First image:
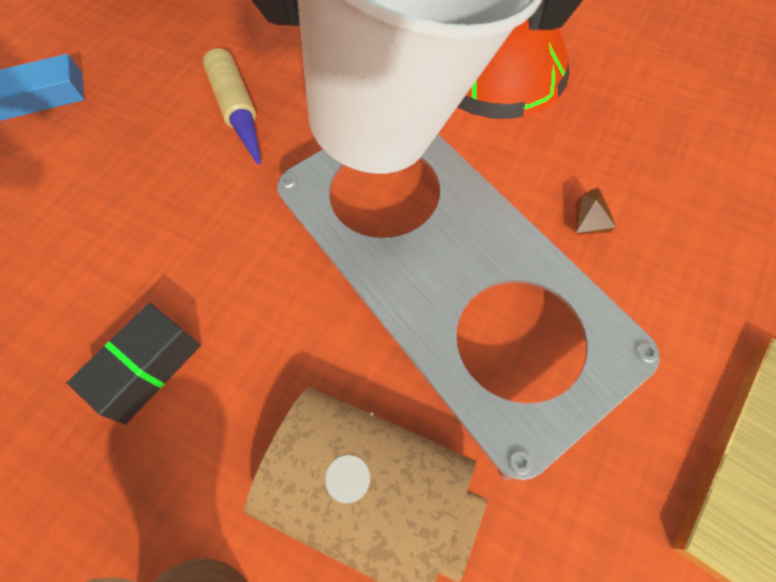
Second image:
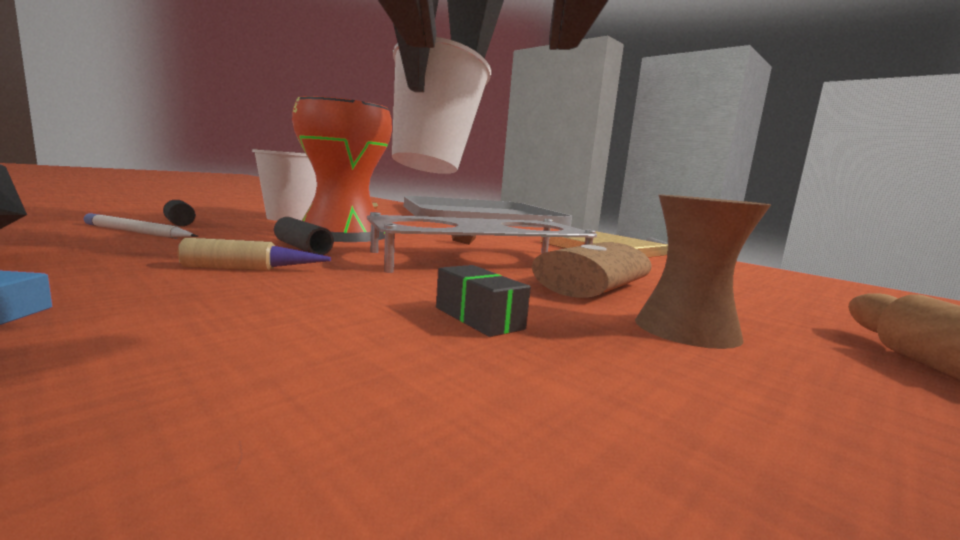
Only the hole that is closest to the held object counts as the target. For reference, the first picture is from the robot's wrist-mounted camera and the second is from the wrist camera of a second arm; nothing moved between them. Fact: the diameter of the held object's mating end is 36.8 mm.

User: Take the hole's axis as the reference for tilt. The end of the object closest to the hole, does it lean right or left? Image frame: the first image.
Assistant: It leans left.

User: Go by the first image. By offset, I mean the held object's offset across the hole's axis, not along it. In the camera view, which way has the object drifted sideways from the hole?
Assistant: To the left

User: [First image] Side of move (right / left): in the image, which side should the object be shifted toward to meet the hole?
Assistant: Right

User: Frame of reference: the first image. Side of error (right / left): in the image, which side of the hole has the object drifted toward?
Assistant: Left

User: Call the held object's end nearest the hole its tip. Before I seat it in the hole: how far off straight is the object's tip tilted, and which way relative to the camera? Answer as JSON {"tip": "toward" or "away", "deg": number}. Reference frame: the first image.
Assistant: {"tip": "away", "deg": 3}

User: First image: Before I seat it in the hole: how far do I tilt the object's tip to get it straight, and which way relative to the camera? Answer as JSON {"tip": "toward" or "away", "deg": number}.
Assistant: {"tip": "toward", "deg": 3}
